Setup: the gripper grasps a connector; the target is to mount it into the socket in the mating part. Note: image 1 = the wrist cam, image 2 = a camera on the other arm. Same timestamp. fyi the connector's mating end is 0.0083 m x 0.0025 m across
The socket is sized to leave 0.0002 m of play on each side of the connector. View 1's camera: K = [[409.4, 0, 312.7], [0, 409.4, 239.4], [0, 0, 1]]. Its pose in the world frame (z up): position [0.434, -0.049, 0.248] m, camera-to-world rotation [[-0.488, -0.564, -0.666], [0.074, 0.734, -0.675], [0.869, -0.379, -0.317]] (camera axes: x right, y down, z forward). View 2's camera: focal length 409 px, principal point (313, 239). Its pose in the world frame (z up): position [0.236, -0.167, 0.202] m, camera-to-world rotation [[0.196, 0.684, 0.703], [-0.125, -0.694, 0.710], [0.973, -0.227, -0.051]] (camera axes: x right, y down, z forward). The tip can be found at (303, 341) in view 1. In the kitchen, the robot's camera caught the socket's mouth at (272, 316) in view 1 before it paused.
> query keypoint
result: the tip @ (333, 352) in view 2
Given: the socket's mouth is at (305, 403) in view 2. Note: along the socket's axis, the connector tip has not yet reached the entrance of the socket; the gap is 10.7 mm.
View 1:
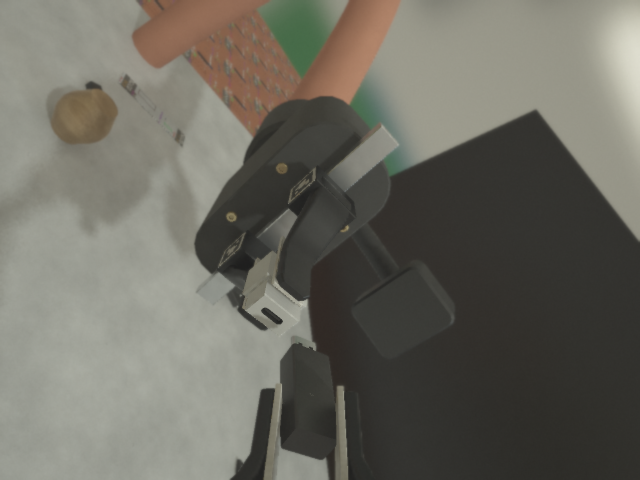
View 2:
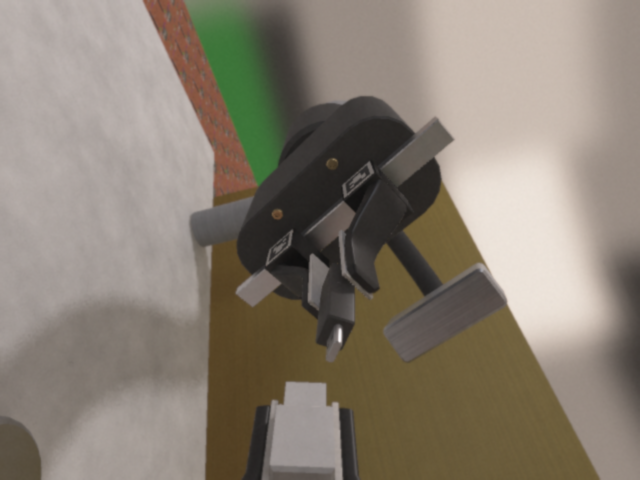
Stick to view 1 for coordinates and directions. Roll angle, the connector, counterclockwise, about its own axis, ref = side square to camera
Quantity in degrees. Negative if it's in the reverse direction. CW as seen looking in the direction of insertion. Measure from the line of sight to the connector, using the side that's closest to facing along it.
-33
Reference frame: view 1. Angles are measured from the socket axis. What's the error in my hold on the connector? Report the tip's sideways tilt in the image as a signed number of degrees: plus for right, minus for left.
-5°
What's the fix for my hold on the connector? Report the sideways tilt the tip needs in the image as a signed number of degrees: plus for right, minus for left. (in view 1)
5°
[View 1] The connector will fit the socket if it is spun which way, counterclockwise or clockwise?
clockwise
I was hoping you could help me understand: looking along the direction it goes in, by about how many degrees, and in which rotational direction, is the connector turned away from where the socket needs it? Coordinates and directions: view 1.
15° counterclockwise
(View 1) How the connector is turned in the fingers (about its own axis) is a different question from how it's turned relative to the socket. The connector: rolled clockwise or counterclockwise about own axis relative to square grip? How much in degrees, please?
clockwise, 29 deg
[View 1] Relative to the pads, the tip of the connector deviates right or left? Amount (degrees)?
left, 5 deg
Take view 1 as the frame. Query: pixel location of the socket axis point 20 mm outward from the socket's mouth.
(264, 362)
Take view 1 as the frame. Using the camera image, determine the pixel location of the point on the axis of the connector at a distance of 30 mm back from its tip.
(309, 429)
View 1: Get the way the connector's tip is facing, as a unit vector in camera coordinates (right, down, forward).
[-0.07, -0.49, 0.87]
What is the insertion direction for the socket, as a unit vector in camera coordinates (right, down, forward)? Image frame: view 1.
[0.02, -0.49, 0.87]
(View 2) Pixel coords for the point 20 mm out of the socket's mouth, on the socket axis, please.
(307, 349)
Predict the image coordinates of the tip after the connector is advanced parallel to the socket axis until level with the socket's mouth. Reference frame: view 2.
(335, 382)
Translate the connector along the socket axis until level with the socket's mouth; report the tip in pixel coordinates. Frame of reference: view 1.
(304, 318)
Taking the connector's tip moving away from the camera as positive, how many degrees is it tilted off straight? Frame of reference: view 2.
3°
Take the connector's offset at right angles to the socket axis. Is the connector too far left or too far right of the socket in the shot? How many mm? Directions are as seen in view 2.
Right, 7.5 mm
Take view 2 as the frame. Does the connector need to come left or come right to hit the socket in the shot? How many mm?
Left, 7.5 mm
